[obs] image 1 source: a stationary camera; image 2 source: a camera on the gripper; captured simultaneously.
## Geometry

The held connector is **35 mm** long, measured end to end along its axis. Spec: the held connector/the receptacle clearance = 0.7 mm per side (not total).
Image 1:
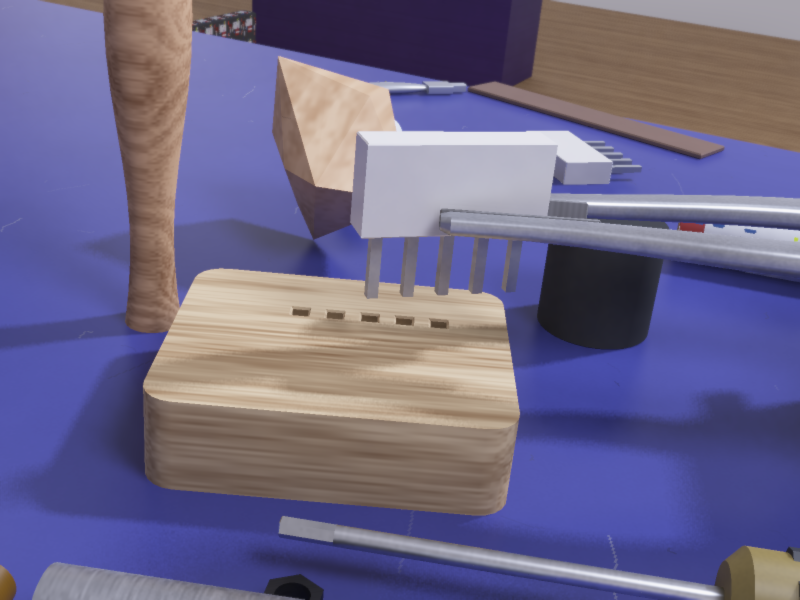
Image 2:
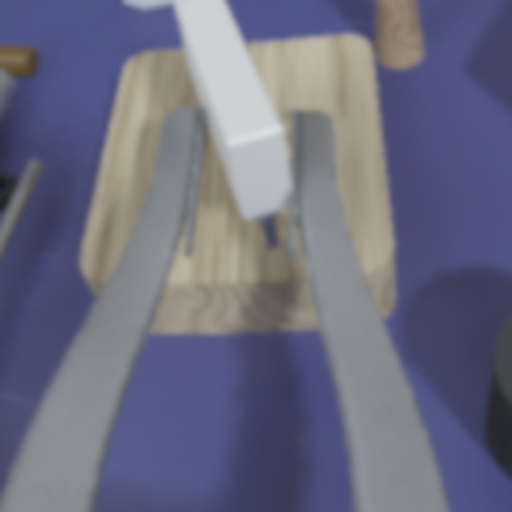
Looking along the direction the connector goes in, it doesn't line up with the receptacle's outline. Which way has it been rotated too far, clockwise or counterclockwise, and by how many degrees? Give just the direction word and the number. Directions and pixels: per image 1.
counterclockwise 18

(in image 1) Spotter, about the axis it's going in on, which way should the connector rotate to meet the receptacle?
Clockwise

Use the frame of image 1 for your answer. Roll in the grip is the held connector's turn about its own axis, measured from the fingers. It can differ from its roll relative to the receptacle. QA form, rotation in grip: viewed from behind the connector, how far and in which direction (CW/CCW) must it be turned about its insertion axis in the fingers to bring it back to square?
18° CW

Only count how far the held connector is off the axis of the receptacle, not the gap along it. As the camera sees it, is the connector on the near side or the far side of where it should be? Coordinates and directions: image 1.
the near side

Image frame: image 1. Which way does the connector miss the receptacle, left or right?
right

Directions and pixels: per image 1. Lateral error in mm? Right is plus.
15.5 mm
